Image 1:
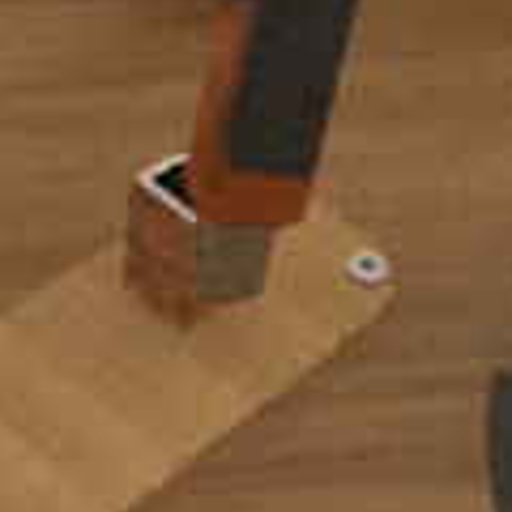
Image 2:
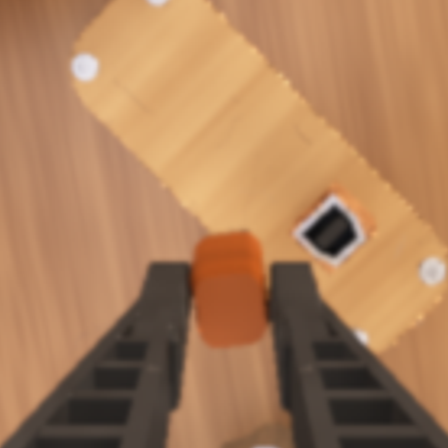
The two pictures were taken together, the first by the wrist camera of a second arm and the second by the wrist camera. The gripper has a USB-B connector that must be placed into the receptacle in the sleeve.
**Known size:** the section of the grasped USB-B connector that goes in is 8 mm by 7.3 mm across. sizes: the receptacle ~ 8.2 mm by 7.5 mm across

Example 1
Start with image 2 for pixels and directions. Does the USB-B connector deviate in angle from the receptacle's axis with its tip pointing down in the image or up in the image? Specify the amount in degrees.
up, 5.7°

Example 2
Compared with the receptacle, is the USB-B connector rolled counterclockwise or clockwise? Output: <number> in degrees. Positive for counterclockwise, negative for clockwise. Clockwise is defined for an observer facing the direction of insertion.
-37.6

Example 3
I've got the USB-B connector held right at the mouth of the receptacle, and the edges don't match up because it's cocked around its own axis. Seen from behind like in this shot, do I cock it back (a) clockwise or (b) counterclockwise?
b

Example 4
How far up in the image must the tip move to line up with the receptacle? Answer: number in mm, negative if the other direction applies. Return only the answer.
3

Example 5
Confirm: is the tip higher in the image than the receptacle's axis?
no

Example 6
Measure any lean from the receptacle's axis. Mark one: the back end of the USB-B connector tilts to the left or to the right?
right

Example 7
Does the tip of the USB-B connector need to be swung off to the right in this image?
Yes.

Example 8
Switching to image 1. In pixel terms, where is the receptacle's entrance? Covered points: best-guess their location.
(193, 183)

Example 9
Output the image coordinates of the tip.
(224, 280)

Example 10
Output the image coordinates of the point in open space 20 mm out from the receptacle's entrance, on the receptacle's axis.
(206, 57)

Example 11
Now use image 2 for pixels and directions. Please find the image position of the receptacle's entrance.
(332, 233)

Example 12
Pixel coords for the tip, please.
(230, 250)

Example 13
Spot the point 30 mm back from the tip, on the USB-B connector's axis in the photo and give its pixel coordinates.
(230, 302)

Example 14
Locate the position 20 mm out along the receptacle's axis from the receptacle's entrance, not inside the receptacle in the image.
(327, 251)

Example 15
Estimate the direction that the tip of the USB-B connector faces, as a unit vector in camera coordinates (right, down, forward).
[0.00, -0.23, 0.97]

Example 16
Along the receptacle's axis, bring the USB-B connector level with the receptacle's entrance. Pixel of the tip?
(231, 248)

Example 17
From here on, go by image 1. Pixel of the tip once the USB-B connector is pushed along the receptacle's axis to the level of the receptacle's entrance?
(222, 293)
